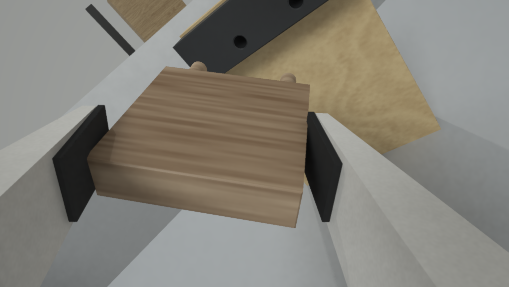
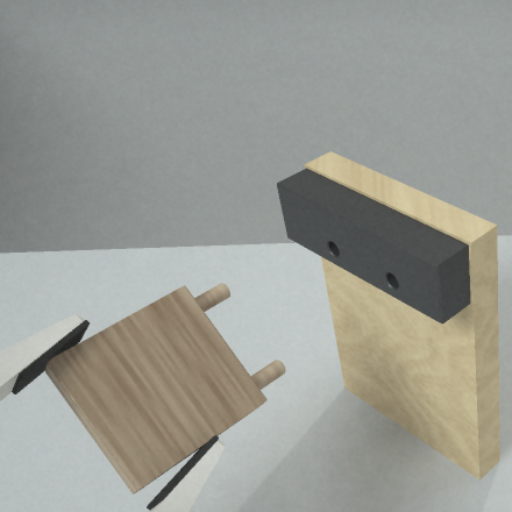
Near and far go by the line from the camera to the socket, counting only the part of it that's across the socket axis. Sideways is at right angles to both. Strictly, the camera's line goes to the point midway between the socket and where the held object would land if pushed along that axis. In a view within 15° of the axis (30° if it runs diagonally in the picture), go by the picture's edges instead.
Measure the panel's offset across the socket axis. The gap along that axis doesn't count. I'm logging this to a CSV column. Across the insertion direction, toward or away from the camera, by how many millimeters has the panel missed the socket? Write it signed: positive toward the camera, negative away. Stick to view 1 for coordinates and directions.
-5
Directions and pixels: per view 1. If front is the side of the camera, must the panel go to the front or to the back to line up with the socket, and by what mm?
To the front, 5 mm.
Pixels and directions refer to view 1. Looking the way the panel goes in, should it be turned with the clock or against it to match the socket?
Against it
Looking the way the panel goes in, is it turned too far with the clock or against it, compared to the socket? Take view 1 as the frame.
With it
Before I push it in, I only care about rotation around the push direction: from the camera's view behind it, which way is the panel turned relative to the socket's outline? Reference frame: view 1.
Clockwise
